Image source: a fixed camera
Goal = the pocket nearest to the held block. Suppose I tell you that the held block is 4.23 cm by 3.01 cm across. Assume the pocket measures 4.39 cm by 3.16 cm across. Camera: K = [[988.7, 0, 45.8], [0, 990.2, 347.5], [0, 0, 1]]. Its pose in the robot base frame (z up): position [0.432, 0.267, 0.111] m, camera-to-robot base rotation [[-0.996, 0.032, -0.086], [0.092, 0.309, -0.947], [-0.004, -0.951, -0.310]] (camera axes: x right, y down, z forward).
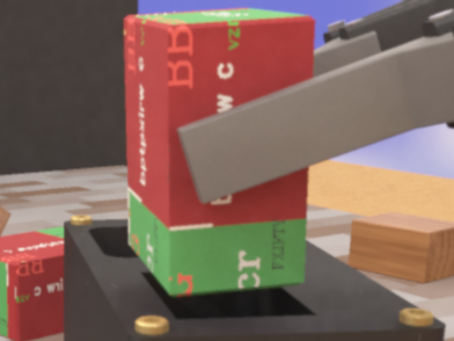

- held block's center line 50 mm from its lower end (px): (211, 45)
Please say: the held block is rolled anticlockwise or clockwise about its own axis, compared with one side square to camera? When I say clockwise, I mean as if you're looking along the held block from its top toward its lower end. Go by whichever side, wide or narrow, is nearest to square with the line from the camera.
anticlockwise
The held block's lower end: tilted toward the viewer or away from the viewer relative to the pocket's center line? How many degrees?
away, 4°
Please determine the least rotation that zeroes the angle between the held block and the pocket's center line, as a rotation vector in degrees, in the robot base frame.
[3, -3, 0]
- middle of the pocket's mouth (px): (221, 291)
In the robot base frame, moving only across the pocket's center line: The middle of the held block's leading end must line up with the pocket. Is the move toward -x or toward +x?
-x
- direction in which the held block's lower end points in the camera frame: [0.05, 0.93, 0.36]
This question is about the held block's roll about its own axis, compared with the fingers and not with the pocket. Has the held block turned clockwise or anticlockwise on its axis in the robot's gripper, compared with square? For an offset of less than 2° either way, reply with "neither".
anticlockwise
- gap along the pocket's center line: 6.7 mm
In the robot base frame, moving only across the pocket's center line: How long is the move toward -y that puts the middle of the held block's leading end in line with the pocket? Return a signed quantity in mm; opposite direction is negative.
0.2
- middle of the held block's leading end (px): (209, 265)
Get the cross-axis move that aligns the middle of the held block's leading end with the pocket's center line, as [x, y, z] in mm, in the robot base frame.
[-3.2, -0.2, 0.0]
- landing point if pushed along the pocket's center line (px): (208, 292)
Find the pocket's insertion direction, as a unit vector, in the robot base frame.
[0.00, 0.00, -1.00]
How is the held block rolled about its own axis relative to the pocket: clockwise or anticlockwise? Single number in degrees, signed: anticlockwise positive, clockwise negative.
2
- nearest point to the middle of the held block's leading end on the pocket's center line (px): (222, 264)
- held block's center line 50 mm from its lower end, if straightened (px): (220, 44)
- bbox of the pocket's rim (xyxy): [139, 268, 317, 319]
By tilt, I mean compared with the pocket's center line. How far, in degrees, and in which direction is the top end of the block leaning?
2° to the left
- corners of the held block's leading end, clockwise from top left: (133, 248), (240, 238), (298, 285), (173, 296)
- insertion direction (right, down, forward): [0.00, 0.95, 0.31]
